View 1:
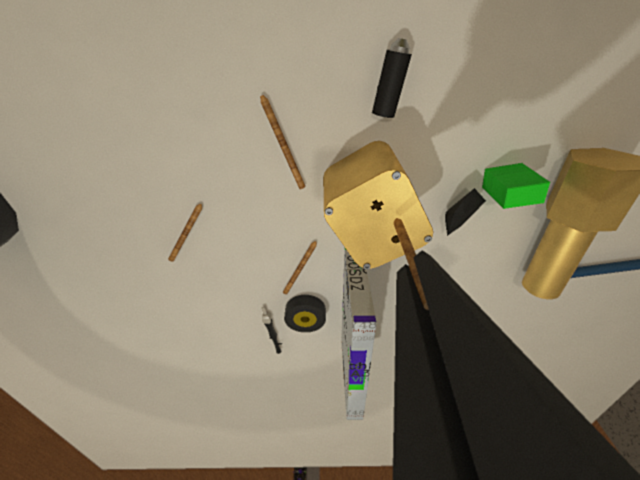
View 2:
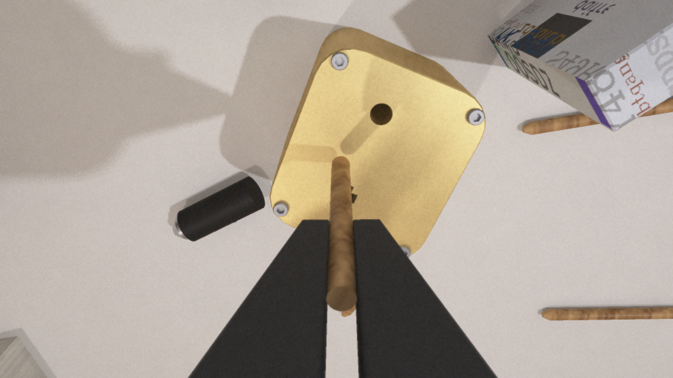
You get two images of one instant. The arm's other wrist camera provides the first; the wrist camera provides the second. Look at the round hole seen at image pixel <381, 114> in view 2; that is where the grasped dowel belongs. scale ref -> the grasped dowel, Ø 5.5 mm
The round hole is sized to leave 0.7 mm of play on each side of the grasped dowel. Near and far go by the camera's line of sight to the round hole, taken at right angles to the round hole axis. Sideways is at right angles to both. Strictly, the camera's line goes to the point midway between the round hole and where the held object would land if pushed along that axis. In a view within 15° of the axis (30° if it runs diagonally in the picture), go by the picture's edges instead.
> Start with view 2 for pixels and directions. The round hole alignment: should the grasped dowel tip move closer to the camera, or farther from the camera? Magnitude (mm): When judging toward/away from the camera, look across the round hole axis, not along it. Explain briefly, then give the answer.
View 2: leading end at (340, 160), round hole at (381, 114)
View 1: leading end at (396, 219), round hole at (396, 239)
Let g be the gap along the axis, d the offset away from view 2's camera, and s the offset to the right in view 2
s ≈ -14.0 mm
In view 2 it looks 9.9 mm out along the axis: 0.28 g + 0.95 d + 0.16 s = 9.9
In view 1 it looks -11.0 mm out along the axis: 0.61 g - 0.62 d + 0.48 s = -11.0
Solving: g = 4.6 mm, d = 11.4 mm
Answer: closer, 11.4 mm
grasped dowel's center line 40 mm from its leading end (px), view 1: (413, 262)
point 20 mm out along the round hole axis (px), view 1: (403, 258)
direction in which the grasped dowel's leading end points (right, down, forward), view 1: [0.00, -0.58, 0.81]
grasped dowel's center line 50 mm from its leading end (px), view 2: (341, 245)
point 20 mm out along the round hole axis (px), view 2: (387, 135)
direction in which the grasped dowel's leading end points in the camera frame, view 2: [0.01, -0.41, 0.91]
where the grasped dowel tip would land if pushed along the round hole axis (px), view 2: (340, 155)
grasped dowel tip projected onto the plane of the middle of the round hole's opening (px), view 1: (395, 215)
